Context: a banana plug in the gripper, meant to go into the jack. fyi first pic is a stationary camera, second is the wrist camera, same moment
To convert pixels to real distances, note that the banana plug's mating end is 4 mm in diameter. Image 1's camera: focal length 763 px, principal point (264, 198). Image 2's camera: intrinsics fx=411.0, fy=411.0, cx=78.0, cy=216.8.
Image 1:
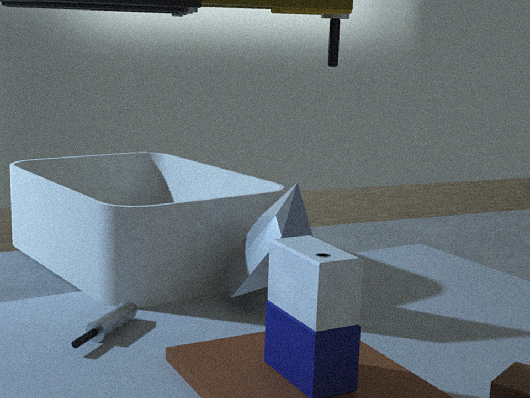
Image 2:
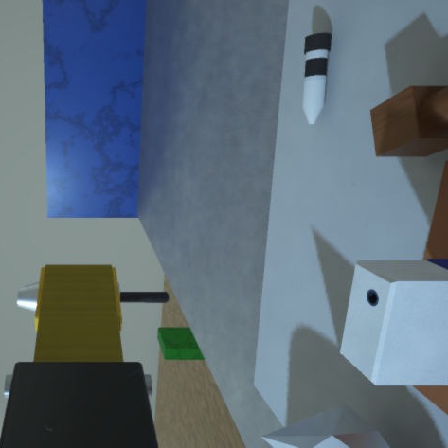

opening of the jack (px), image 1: (323, 255)
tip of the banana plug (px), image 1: (332, 66)
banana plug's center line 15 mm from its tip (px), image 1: (334, 26)
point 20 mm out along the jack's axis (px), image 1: (325, 206)
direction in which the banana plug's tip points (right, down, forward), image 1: [-0.03, 0.98, 0.21]
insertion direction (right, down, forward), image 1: [-0.03, 0.98, 0.20]
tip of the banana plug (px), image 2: (168, 297)
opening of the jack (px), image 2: (372, 297)
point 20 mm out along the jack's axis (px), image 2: (317, 297)
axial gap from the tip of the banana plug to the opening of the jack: 74.5 mm
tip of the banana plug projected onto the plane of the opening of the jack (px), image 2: (372, 297)
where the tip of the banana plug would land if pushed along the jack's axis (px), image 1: (323, 255)
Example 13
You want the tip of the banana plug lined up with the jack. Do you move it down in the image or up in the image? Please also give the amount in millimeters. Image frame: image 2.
down, 0.1 mm
